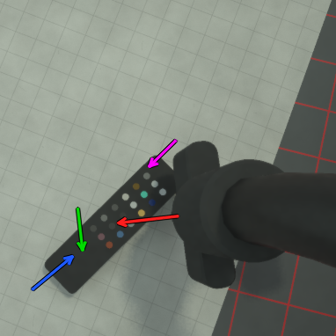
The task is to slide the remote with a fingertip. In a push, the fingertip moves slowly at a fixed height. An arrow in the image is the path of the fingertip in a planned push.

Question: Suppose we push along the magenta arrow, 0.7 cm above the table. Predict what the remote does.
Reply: It slides along with almost no turn.
